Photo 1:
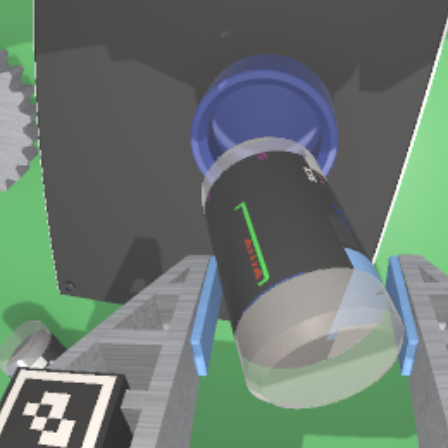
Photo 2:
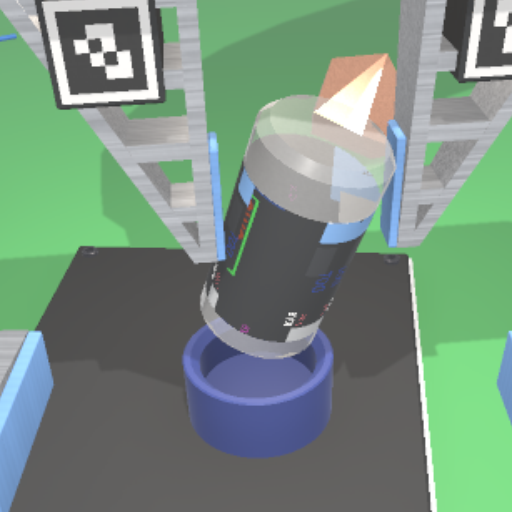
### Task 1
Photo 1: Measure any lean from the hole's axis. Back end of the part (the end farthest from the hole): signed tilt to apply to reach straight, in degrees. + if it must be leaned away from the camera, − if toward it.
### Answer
-7°

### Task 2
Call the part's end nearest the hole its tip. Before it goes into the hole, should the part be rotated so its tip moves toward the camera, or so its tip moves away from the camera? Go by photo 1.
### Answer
It should be rotated so its tip moves away from the camera.

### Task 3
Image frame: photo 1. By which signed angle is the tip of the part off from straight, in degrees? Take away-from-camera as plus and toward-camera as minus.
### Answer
-7°

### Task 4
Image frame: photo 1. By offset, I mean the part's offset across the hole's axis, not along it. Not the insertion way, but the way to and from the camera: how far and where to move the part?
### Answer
4.3 mm closer to the camera

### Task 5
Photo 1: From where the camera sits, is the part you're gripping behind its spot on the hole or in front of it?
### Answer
Behind

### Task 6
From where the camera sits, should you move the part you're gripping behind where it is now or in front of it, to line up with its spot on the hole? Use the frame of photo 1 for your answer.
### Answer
In front

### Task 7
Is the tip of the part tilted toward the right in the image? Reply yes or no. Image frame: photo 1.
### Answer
no

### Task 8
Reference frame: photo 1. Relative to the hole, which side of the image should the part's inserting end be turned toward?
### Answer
Right

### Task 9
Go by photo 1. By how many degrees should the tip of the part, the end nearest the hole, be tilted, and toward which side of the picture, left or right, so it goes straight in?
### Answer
18° to the right

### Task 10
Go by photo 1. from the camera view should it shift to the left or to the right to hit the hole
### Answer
to the left

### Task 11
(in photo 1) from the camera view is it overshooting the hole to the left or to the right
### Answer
to the right
